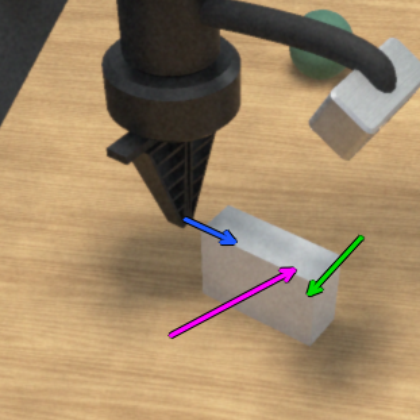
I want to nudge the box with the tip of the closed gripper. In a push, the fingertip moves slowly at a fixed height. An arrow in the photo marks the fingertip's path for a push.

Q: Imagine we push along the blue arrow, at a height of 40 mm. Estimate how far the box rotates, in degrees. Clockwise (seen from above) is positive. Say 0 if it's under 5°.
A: 0
